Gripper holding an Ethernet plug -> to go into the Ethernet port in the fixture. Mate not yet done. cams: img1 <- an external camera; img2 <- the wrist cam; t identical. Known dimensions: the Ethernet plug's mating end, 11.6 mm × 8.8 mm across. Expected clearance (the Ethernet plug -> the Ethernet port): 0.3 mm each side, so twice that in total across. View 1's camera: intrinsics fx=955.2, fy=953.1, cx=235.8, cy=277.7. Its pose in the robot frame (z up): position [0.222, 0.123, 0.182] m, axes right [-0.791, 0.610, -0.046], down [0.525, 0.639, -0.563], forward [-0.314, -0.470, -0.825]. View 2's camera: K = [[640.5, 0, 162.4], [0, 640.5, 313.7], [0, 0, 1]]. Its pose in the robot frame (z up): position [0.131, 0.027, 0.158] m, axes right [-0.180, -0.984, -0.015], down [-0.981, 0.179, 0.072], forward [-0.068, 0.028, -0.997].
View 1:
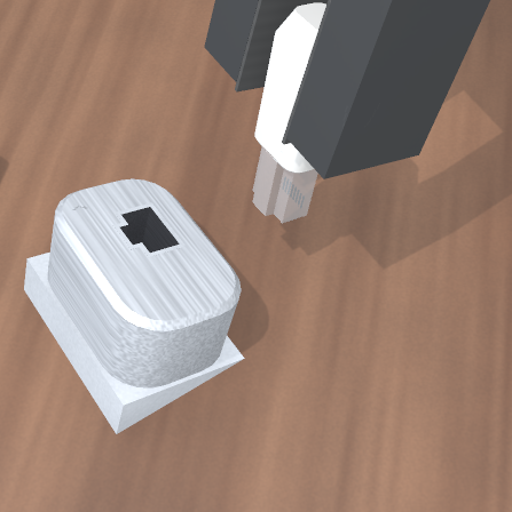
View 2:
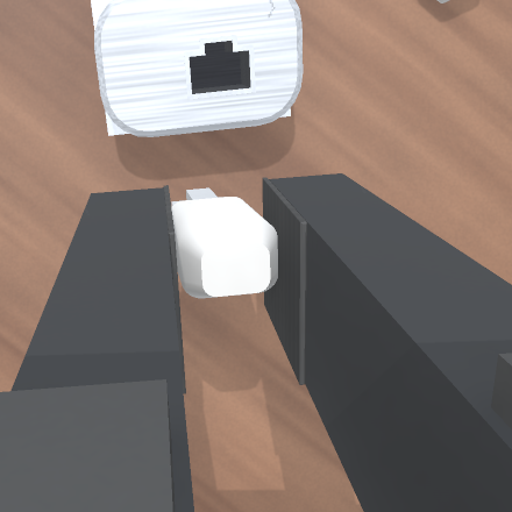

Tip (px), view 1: (279, 203)
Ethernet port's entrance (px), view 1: (150, 229)
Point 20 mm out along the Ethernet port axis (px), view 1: (166, 155)
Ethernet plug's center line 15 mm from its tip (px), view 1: (292, 149)
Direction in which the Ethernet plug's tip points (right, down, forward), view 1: [-0.15, 0.71, 0.69]
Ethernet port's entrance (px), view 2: (220, 72)
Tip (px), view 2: (198, 214)
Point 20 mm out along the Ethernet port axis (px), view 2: (231, 76)
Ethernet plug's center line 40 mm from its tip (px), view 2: (229, 261)
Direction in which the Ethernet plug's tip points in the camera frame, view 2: [-0.07, -0.33, 0.94]
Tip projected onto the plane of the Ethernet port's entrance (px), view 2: (197, 209)
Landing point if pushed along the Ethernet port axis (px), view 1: (273, 219)
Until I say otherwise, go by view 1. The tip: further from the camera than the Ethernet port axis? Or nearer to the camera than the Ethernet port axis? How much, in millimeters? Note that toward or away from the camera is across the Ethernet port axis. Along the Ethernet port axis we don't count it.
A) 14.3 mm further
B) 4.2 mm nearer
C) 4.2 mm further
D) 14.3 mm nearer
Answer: A
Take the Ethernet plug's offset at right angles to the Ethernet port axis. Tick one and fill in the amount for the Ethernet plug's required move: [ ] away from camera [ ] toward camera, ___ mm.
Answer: Toward camera, 14.3 mm
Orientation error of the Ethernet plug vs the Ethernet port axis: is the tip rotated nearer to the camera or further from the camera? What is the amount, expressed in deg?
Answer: 0°
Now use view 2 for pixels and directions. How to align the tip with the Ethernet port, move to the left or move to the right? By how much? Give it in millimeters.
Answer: Right, 4.1 mm
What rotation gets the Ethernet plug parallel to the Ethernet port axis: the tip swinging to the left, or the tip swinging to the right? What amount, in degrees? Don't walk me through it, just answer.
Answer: Right, 3°
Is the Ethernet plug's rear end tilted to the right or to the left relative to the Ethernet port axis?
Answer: Right
